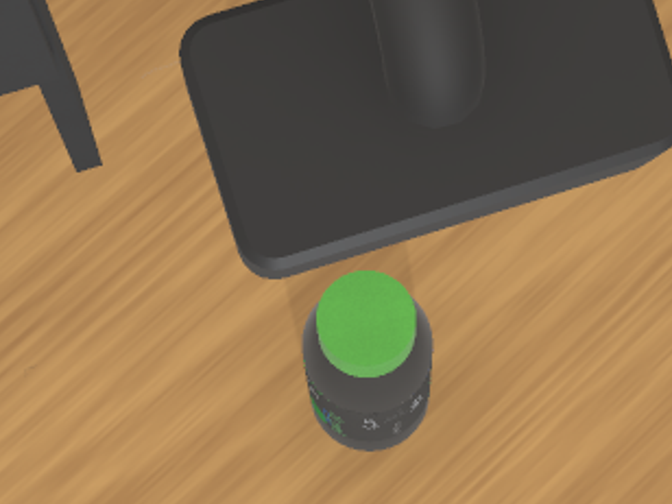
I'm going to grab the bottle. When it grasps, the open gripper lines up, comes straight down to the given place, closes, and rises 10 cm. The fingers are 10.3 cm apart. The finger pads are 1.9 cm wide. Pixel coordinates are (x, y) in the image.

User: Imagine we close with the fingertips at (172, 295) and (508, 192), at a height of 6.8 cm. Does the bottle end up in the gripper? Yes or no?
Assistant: No
